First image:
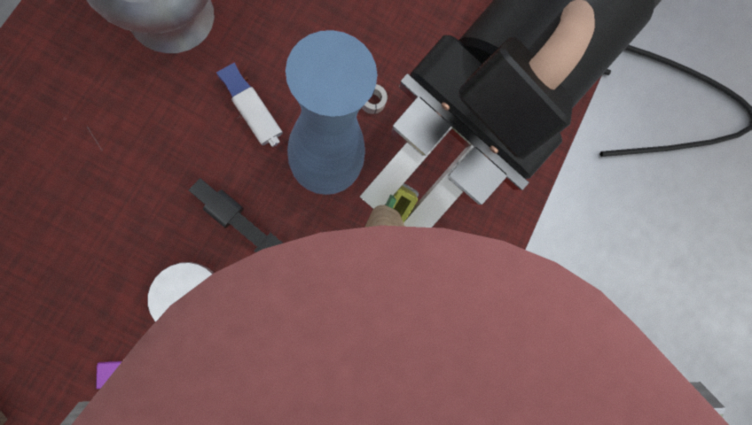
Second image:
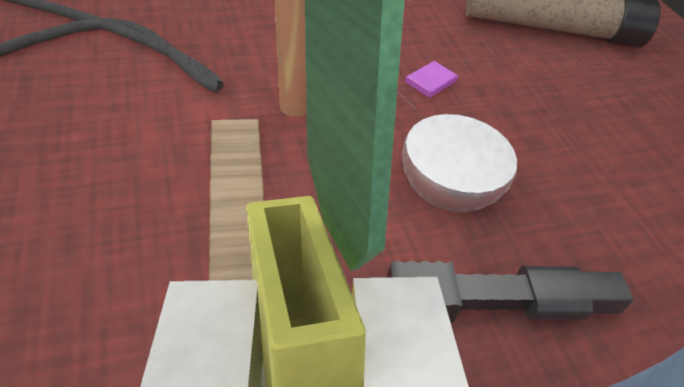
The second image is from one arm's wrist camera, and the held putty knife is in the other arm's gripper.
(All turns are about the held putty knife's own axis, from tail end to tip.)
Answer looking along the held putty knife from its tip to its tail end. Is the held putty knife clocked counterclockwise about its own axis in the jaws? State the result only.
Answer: yes
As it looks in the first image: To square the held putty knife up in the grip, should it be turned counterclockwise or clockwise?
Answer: counterclockwise
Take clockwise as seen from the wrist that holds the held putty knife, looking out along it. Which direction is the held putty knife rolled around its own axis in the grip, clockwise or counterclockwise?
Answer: clockwise
